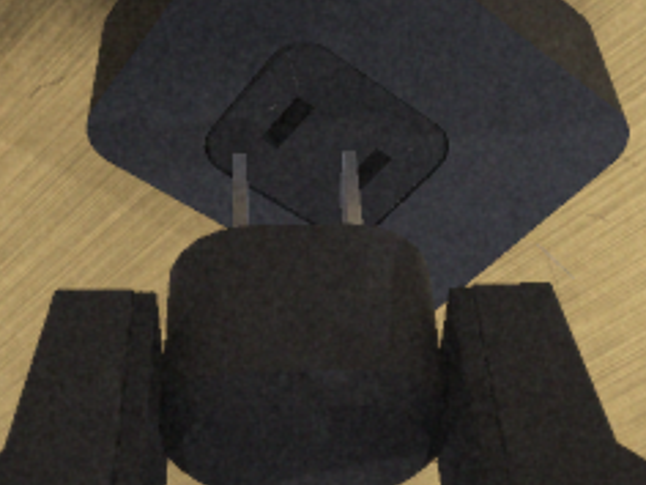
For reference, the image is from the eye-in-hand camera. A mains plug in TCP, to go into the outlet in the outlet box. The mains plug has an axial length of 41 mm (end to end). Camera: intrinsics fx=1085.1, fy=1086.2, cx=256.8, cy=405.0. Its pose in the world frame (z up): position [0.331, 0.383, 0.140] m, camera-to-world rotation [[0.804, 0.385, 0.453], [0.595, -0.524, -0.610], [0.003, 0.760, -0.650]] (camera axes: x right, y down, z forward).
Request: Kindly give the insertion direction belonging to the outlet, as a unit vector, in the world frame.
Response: [0.00, 0.00, -1.00]
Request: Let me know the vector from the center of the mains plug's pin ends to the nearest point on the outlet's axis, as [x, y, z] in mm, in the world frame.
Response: [5.6, 0.0, 0.0]
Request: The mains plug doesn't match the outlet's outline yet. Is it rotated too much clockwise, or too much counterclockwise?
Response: It's rotated too much counterclockwise.
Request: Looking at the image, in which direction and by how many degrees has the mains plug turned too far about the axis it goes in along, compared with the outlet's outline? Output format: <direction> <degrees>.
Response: counterclockwise 37
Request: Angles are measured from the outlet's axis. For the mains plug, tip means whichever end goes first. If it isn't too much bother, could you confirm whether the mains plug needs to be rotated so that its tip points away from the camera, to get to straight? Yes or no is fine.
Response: Yes
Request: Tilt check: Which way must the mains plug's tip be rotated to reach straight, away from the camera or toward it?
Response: The tip must be rotated 2° away from the camera.
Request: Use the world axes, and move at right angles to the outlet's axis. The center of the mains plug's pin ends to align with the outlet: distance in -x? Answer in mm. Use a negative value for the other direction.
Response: -5.6
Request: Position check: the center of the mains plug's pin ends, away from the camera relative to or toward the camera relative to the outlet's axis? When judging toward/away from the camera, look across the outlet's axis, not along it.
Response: Toward
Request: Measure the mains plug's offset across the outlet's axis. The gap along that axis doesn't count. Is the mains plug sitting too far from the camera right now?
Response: No
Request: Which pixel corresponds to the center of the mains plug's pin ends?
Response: [294, 171]
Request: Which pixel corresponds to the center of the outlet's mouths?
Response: [326, 148]
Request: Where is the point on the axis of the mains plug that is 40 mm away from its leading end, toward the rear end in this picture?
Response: [304, 444]
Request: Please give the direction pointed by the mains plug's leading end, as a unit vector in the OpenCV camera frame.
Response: [0.00, -0.79, 0.62]
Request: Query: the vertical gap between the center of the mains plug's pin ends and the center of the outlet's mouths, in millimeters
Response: 9.0 mm
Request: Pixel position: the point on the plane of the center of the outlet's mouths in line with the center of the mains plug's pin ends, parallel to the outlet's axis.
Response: [292, 126]
